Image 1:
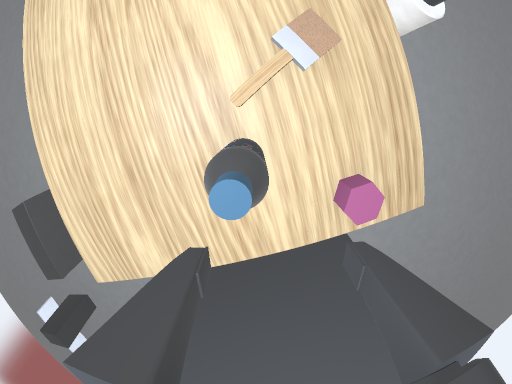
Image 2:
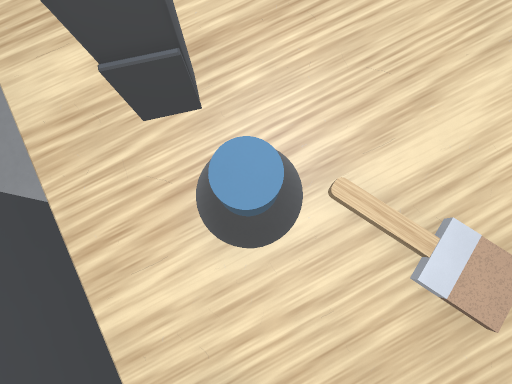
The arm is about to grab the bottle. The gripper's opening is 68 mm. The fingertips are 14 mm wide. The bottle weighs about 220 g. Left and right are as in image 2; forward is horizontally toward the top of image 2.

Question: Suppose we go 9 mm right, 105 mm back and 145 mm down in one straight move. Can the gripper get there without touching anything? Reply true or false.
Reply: true
